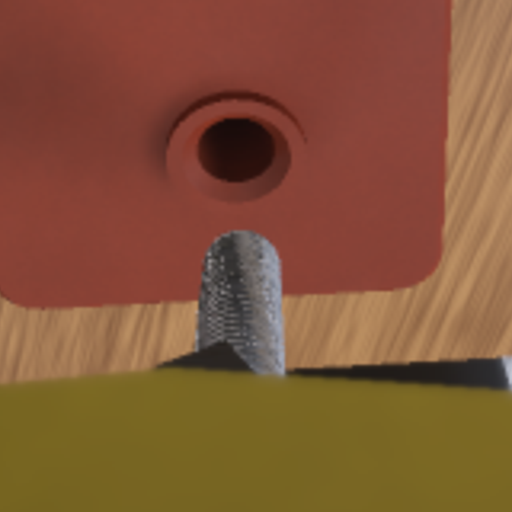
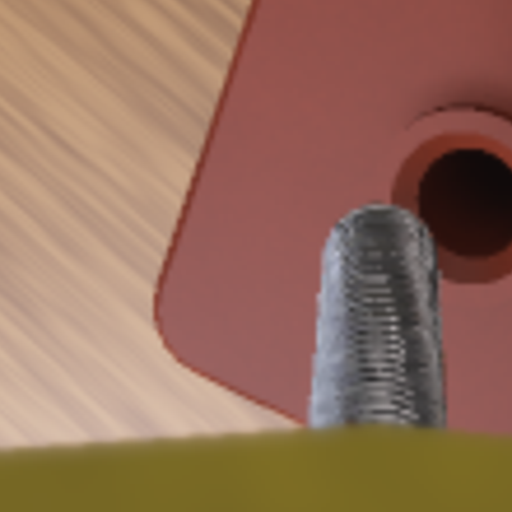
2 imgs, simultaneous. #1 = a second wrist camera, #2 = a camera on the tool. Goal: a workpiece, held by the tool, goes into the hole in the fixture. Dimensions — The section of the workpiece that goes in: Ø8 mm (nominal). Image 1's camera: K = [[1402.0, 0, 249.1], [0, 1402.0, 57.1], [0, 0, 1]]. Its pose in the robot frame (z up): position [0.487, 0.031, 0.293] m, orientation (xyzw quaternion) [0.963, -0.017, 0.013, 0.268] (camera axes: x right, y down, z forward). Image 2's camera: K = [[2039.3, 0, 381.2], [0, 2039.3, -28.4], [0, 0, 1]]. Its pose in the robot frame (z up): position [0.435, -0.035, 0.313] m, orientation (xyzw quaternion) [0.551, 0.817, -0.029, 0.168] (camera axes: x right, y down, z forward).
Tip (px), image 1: x=241, y=264
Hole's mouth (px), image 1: x=236, y=158
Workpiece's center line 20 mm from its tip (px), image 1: x=238, y=348
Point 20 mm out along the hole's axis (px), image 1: x=241, y=276
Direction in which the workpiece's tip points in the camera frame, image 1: [0.01, -0.23, 0.97]
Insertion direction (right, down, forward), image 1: [-0.03, -0.52, 0.86]
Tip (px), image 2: x=380, y=254
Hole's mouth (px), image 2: x=466, y=208
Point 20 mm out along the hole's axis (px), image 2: x=386, y=281
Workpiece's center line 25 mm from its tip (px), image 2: x=378, y=410
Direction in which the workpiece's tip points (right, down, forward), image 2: [0.01, -0.23, 0.97]
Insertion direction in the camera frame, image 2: [0.31, -0.14, 0.94]
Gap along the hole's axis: 1.6 cm
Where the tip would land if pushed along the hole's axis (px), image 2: x=444, y=199
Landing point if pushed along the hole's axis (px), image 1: x=237, y=172
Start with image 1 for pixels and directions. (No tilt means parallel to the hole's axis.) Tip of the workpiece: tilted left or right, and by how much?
Right by 2°
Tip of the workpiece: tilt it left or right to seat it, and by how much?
Left by 2°
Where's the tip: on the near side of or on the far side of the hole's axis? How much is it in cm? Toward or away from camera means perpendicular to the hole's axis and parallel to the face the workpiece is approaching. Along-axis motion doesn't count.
Far side, 0.2 cm
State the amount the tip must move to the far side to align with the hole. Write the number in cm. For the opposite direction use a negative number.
-0.2
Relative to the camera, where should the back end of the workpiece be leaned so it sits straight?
Away from the camera
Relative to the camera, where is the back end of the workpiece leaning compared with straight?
Toward the camera
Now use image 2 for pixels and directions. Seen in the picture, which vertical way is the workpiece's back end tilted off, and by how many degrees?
Down, 5°
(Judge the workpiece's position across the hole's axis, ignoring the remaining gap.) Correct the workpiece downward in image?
Yes
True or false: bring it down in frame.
True
